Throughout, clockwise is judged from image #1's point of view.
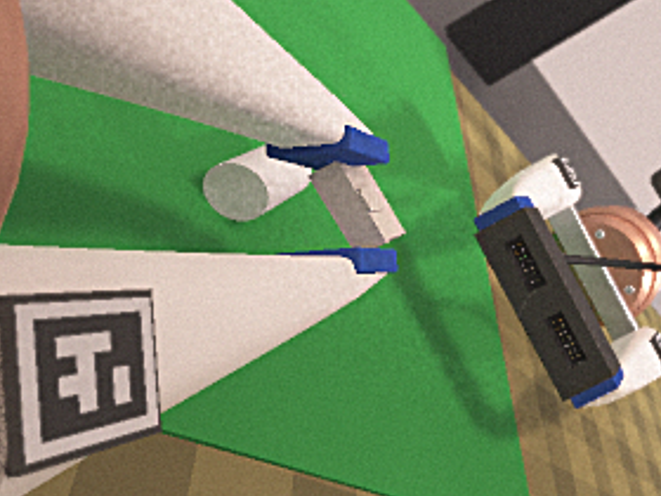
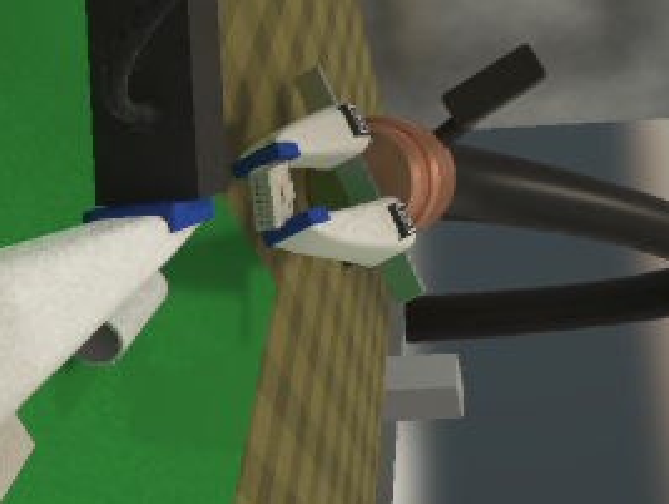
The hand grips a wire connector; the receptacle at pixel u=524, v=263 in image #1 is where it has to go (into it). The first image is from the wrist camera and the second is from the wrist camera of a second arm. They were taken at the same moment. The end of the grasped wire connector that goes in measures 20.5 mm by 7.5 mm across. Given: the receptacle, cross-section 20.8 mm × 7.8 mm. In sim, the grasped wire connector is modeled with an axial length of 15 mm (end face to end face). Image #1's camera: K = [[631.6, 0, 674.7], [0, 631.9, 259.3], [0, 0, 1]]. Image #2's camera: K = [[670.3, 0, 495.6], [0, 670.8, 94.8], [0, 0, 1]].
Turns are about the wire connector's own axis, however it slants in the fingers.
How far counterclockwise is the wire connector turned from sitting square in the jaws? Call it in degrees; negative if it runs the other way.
23
